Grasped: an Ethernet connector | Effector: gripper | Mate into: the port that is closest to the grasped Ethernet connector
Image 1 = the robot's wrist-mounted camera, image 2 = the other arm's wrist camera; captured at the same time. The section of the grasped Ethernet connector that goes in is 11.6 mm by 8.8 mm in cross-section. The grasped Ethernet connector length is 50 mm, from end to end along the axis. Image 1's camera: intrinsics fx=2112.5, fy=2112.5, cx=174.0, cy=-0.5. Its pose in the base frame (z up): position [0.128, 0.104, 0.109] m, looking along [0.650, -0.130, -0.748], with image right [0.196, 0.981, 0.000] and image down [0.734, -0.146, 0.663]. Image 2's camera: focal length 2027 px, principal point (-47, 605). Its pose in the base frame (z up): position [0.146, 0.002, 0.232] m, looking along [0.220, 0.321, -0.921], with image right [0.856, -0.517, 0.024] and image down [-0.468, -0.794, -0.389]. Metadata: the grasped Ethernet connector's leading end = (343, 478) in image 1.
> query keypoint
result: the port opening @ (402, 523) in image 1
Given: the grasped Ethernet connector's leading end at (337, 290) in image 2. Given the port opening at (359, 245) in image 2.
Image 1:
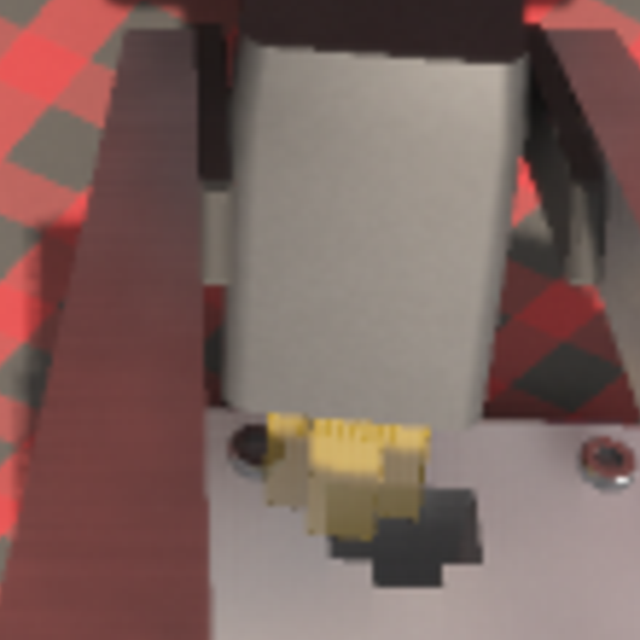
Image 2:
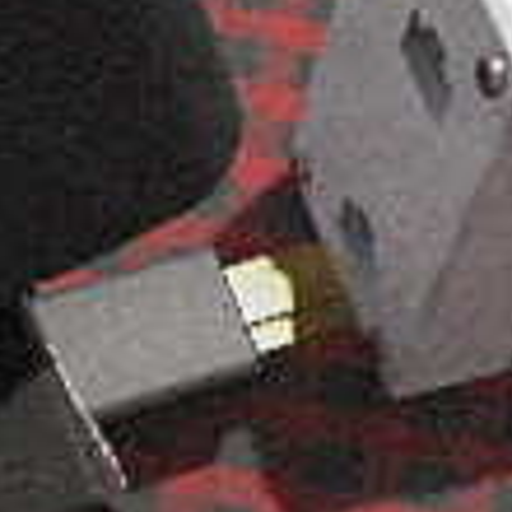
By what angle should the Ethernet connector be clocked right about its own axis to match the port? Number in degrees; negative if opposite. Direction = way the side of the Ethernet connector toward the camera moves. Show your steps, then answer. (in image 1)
Across its leading end, its midline runs from (267, 470) to (419, 485)
Matched to the port, that would run from (267, 478) to (419, 478)
So it's rolled about 7° left
=> +7
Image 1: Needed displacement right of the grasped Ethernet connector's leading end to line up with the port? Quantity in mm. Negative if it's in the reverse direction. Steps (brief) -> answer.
Leading end at (343, 478), port at (402, 523)
Gap along the axis ≈ 4.7 mm
Pushed straight in, it lands at (336, 514)
Its miss has a component of 67.0 px left
Scale that way ≈ 13.01 px/mm
Offset = 67.0 / 13.01 = 5.1 mm
=> +5.1
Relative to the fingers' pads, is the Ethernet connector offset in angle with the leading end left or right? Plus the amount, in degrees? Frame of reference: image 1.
0 degrees
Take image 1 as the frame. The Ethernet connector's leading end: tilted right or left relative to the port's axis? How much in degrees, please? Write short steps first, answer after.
Leading end at (343, 478)
30 mm back along its center line: (367, 208)
If it were straight, that would be at (393, 210)
The difference has a component of 26.4 px left
At about 15.06 px/mm, that's 26.4 / 15.06 = 1.8 mm
Its rear end leans asin(1.8 / 30) = 3° that way, so its leading end points right
=> 3 degrees right
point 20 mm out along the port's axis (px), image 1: (439, 360)
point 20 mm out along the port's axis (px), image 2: (211, 282)
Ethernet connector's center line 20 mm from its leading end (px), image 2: (191, 335)
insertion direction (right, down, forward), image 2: [0.96, -0.25, 0.13]
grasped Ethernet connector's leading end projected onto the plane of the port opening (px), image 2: (372, 282)
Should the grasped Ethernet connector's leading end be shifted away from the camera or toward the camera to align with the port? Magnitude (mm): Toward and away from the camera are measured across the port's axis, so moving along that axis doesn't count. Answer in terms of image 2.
1.9 mm away
